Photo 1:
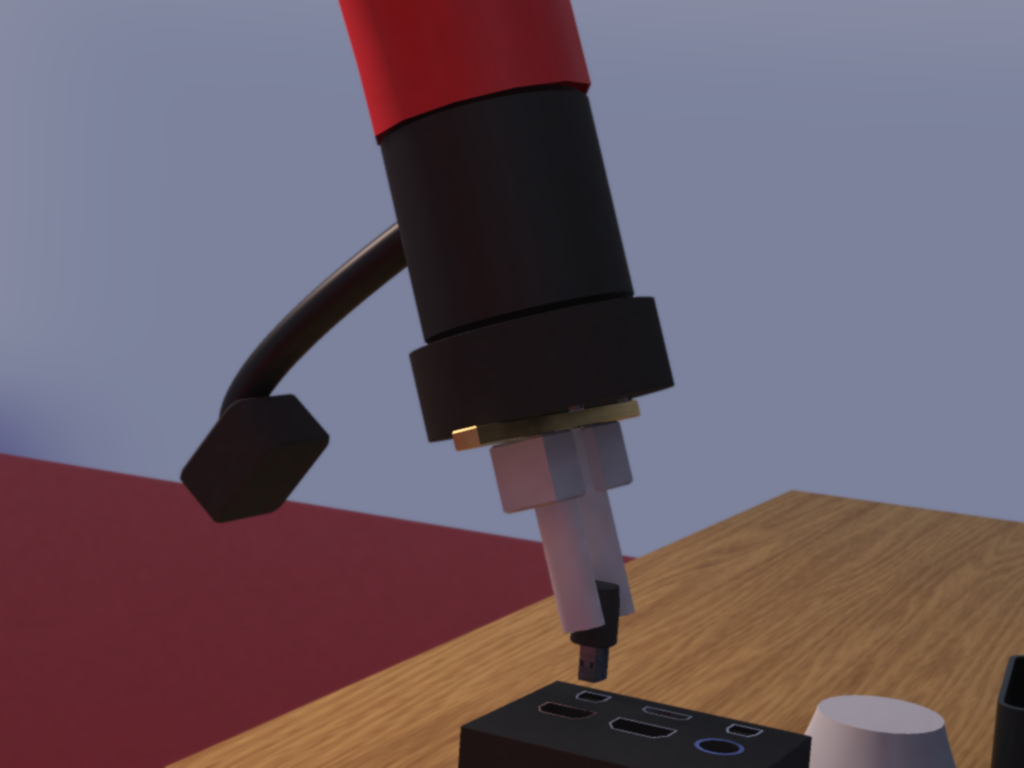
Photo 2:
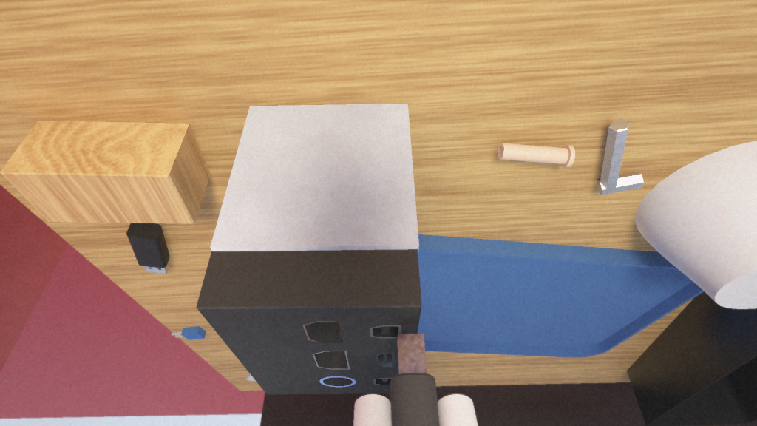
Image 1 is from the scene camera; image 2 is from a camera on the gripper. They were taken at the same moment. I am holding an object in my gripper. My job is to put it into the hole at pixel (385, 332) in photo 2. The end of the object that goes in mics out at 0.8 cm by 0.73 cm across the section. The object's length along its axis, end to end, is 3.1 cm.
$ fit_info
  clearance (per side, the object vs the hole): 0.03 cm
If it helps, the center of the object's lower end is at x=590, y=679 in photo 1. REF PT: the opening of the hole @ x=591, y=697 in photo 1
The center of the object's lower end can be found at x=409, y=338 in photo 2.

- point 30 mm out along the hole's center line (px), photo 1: x=598, y=604
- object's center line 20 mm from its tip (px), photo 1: x=595, y=618
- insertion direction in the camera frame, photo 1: [-0.07, 0.99, 0.11]
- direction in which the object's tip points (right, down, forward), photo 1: [-0.07, 0.99, 0.11]
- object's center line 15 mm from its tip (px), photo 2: x=412, y=392
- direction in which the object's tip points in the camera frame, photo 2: [0.00, -0.79, 0.61]
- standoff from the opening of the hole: 0.0035 m
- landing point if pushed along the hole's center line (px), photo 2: x=409, y=326
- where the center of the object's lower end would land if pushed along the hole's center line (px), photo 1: x=589, y=689
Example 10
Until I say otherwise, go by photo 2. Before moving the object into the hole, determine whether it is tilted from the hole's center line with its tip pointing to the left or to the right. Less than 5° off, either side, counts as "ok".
ok
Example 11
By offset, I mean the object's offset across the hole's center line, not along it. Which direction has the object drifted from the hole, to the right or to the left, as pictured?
It has drifted to the right.
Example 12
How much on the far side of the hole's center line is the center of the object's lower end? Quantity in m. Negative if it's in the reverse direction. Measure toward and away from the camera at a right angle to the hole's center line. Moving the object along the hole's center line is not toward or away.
-0.0039
